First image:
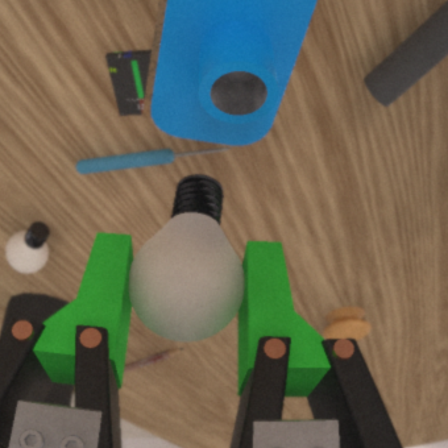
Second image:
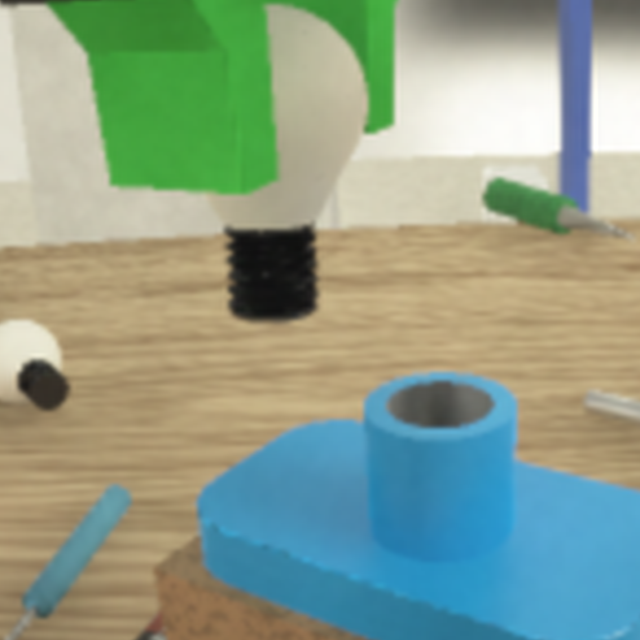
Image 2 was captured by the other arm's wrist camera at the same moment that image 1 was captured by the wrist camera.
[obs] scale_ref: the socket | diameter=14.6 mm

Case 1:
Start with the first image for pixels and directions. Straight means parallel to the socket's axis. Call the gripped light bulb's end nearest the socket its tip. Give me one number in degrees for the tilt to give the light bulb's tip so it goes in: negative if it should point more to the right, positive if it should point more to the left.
+4°

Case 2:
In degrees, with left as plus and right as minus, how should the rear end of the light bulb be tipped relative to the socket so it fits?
-4°

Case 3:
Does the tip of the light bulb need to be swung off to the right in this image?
No.

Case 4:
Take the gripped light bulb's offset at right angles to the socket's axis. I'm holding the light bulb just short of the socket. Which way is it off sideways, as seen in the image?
Left.

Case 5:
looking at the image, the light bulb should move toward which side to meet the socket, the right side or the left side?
the right side

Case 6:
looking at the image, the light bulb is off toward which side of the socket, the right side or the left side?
the left side

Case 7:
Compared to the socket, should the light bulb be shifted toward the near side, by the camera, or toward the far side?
Toward the near side, 29 mm.

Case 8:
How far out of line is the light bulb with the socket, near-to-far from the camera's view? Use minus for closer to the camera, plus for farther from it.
+29 mm
